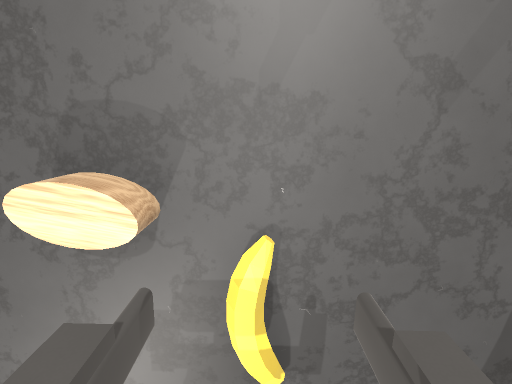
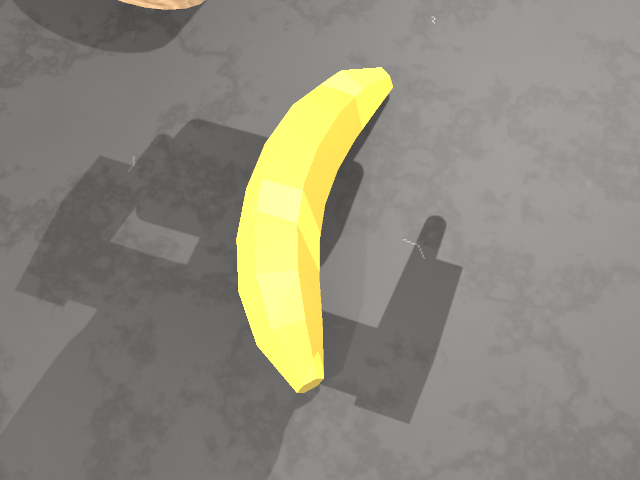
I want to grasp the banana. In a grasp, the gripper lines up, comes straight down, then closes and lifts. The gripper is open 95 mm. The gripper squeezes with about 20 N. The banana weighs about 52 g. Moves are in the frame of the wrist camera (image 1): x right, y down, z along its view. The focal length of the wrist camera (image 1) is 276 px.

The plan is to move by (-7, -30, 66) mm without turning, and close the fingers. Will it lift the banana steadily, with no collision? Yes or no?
No
